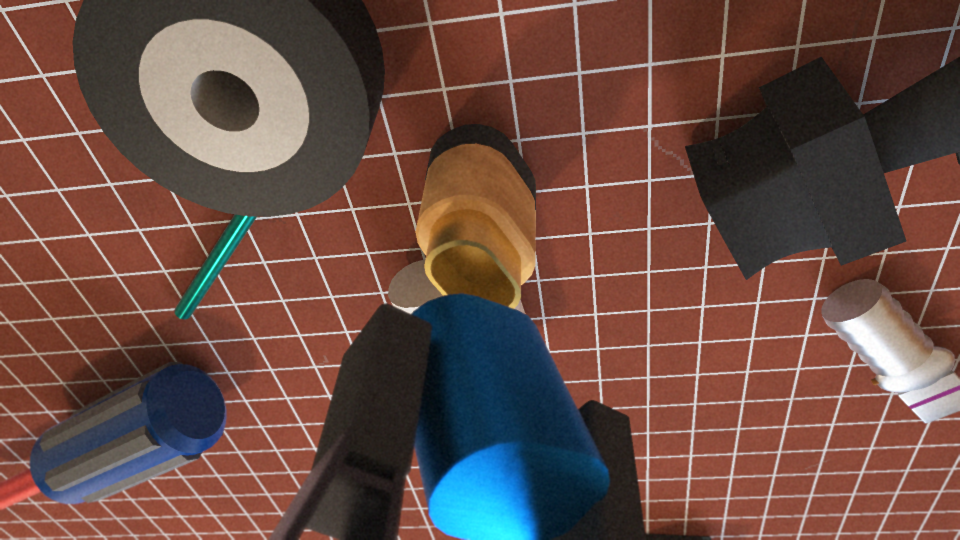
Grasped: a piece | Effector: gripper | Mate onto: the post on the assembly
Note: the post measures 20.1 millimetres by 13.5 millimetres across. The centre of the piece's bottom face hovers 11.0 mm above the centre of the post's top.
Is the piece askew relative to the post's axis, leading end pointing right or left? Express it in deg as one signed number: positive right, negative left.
-17

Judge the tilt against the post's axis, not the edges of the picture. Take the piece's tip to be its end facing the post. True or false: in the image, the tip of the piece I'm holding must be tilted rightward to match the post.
True

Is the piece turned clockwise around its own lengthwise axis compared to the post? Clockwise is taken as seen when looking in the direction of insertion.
no

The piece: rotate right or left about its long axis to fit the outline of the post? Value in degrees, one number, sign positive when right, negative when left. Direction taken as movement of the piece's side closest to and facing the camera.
26

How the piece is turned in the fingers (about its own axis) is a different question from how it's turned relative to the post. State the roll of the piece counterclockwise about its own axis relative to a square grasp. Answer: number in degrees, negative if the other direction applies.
2

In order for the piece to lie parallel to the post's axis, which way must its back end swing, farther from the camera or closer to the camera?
farther

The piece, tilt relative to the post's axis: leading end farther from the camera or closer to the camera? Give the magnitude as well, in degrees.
8° farther

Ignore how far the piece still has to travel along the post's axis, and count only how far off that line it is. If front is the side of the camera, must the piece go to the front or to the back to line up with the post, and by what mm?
To the front, 4.8 mm.

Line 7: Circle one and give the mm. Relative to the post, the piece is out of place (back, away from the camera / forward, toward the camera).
Back, away from the camera, 4.8 mm

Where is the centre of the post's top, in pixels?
(473, 281)

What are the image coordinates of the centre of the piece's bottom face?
(468, 344)

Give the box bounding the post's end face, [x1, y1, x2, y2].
[424, 240, 520, 319]

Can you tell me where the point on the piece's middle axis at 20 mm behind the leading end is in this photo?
(498, 430)

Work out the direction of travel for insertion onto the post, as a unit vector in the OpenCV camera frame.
[0.05, -0.67, 0.74]

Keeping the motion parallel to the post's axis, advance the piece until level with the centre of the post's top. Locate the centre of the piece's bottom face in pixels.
(472, 300)
